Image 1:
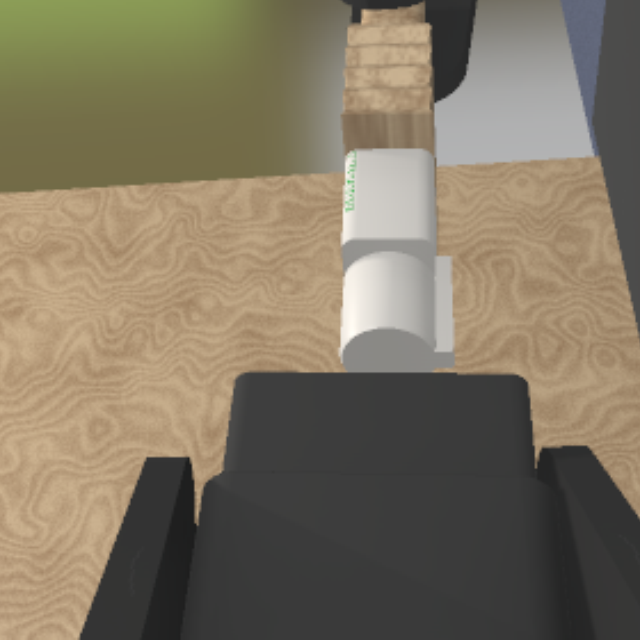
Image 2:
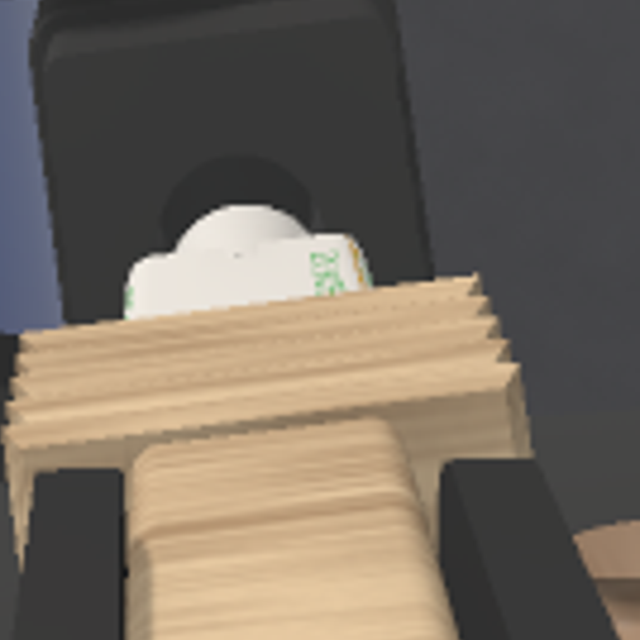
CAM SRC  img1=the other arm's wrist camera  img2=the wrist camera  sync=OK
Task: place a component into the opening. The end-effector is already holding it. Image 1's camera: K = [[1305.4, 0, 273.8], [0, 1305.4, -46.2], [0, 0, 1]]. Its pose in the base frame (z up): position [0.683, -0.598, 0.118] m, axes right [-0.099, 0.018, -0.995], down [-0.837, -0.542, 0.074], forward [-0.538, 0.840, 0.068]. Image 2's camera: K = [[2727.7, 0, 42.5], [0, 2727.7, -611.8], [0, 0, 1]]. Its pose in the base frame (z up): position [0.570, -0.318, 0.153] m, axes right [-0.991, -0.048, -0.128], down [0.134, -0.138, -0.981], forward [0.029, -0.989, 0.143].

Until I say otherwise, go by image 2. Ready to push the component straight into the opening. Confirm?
Yes. It's lined up and straight, so slide it straight in.
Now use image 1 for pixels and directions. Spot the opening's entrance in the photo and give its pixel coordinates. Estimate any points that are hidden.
[384, 454]
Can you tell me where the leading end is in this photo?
[388, 359]
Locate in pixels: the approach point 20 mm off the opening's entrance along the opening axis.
[387, 301]
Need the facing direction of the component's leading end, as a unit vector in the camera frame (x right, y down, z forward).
[-0.09, 0.55, -0.83]
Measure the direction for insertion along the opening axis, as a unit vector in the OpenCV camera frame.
[-0.09, 0.55, -0.83]
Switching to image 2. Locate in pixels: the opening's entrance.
[240, 238]
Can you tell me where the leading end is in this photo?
[248, 284]
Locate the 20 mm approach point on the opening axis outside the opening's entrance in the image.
[251, 315]
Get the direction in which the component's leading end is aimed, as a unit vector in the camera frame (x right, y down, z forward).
[0.04, 0.07, 1.00]
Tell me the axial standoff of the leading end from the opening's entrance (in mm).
11.9 mm
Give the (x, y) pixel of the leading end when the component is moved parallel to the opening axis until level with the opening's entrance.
[242, 241]
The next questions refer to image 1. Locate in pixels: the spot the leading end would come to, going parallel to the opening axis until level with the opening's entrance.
[387, 455]
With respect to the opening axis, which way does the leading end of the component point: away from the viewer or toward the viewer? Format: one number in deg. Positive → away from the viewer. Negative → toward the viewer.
0
